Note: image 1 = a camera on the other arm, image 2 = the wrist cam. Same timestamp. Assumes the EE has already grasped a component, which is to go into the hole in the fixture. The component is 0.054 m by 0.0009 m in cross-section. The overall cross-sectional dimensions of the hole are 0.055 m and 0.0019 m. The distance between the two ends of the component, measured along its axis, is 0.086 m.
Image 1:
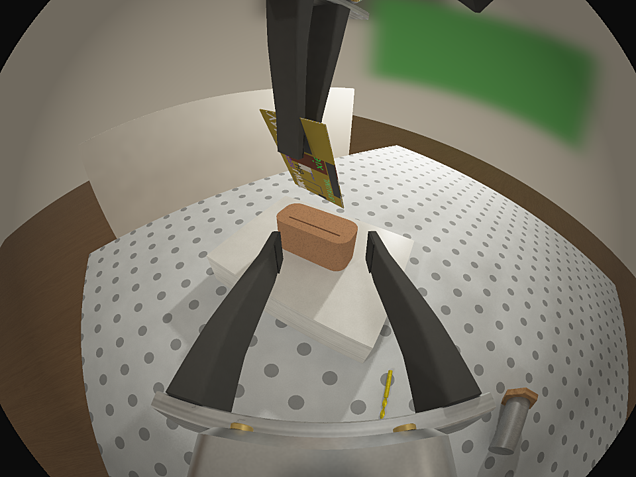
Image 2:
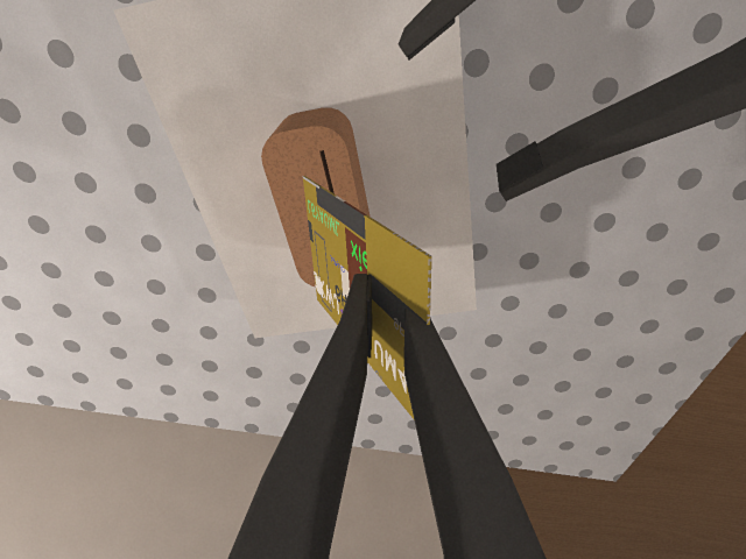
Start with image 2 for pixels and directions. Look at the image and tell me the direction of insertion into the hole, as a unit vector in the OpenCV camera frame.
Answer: [0.02, -0.56, 0.83]

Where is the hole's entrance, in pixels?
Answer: [336, 210]

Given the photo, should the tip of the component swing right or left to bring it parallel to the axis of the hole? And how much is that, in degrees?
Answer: 25 degrees right

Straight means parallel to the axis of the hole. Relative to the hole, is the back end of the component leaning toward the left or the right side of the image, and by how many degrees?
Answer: Toward the right side, 25 degrees

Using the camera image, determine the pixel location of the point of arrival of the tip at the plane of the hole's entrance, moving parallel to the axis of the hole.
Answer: [320, 212]

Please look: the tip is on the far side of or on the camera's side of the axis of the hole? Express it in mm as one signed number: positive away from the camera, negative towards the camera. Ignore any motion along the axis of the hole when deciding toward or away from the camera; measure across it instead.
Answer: 4

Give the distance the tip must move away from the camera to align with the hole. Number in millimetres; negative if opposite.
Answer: -4

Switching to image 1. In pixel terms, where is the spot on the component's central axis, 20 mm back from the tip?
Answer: [313, 181]

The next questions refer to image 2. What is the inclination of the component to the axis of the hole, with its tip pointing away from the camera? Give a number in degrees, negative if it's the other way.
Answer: 15

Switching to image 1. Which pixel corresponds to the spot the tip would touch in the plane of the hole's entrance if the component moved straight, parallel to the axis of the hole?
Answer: [317, 221]

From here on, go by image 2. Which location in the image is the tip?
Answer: [311, 242]

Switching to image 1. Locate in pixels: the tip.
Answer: [318, 195]

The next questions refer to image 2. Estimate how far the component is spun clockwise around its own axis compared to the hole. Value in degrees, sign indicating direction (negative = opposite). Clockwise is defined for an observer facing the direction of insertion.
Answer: 9

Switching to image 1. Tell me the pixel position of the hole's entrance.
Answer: [313, 225]

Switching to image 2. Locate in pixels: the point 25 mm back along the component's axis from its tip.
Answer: [334, 264]

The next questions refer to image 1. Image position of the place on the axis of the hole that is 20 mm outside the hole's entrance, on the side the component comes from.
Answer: [313, 207]
